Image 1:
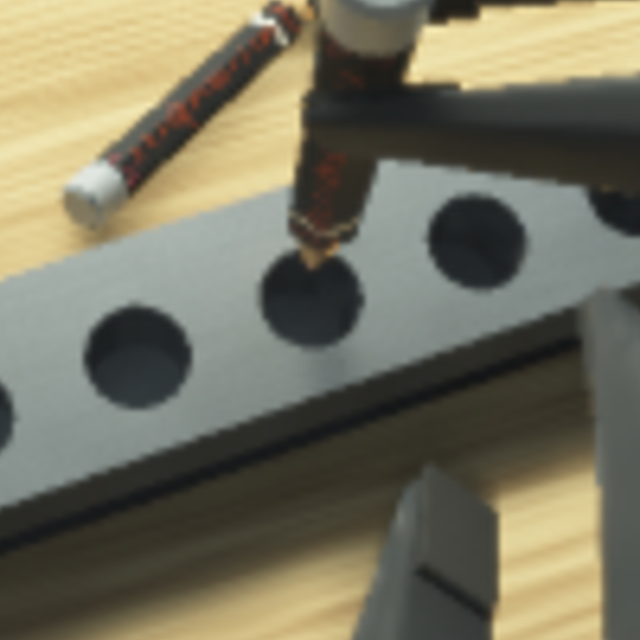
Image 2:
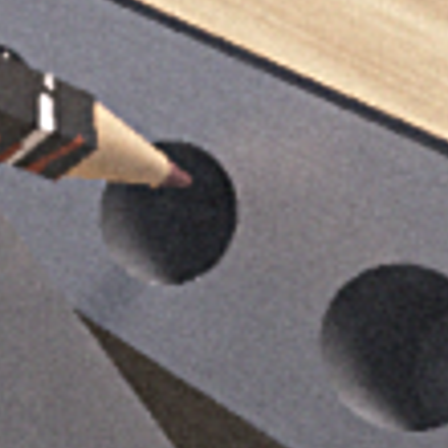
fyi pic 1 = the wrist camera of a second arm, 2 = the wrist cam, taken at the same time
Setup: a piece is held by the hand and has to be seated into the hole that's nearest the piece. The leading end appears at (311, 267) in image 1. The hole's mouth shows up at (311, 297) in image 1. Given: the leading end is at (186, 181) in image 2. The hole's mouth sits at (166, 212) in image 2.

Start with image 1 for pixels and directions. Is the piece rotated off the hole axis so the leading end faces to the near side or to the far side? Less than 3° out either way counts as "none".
none

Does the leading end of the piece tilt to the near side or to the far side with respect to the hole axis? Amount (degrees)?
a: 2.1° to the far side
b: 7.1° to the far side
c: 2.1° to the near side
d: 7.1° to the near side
a

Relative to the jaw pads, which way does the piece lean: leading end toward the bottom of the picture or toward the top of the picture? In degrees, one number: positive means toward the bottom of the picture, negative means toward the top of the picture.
-1.5

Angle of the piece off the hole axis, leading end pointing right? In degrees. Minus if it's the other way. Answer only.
+1.7

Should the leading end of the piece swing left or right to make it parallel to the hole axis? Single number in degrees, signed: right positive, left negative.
-1.7

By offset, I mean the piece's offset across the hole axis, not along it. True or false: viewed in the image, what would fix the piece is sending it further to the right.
True

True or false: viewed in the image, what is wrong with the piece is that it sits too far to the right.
False

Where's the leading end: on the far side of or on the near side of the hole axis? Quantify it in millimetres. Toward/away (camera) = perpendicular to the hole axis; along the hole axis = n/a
3.8 mm to the far side
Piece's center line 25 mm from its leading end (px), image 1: (323, 213)
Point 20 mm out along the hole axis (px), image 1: (327, 254)
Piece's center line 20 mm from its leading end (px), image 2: (75, 137)
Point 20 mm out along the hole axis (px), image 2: (64, 173)
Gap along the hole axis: 1.7 mm
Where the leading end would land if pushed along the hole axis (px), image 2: (194, 185)
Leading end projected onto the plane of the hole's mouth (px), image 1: (309, 270)
